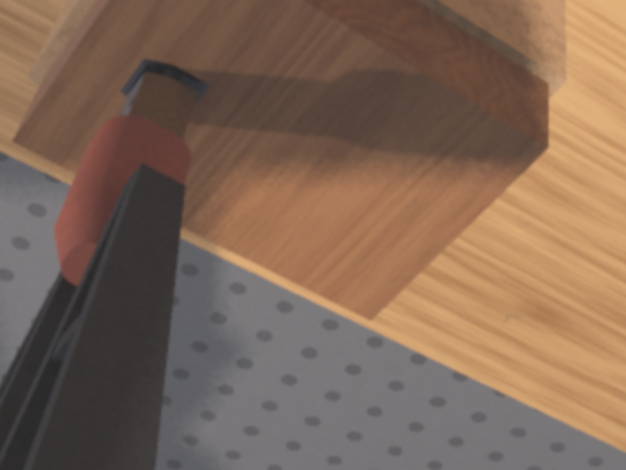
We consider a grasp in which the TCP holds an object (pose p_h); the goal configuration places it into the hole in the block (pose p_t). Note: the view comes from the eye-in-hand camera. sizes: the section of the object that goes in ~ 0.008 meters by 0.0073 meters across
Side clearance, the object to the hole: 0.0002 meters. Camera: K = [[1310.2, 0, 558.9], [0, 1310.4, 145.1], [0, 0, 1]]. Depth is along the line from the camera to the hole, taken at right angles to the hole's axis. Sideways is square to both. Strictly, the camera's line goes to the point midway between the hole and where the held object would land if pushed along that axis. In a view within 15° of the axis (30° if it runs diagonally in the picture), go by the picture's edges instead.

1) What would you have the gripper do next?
It's lined up and straight, so guide it straight in.
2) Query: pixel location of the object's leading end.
[160, 97]
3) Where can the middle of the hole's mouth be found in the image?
[162, 91]
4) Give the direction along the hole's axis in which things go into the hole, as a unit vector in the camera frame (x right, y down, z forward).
[0.00, -0.64, 0.77]
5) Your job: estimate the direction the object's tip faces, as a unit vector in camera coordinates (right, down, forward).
[-0.01, -0.64, 0.77]
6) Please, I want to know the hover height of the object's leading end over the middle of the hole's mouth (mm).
1 mm
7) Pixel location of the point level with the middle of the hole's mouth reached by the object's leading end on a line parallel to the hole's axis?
[162, 91]
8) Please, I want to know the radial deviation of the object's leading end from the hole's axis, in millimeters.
0 mm
